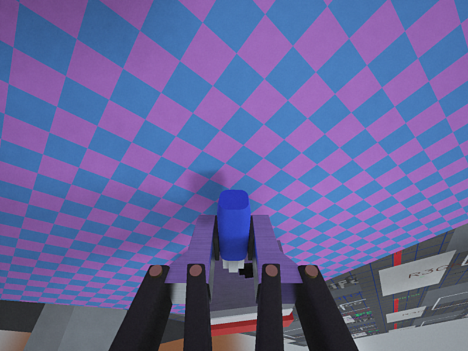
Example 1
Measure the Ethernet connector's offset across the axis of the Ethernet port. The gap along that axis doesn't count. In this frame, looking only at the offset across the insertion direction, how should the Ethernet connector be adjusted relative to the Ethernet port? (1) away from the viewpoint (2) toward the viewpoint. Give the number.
1

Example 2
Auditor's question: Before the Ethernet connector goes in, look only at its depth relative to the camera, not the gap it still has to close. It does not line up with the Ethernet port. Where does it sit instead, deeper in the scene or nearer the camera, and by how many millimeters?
Nearer the camera, 4.8 mm

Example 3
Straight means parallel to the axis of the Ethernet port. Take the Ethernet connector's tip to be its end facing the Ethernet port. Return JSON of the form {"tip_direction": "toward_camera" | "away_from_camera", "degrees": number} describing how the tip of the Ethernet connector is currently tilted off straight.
{"tip_direction": "toward_camera", "degrees": 3}

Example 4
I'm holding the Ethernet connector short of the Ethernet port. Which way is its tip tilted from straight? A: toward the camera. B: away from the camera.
A

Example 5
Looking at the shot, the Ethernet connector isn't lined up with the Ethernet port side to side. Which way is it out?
Left

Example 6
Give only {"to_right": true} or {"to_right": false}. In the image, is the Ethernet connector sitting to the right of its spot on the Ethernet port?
{"to_right": false}

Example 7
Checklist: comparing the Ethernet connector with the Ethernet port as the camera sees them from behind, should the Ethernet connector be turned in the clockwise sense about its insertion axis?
No

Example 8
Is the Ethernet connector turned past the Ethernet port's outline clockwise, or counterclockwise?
clockwise
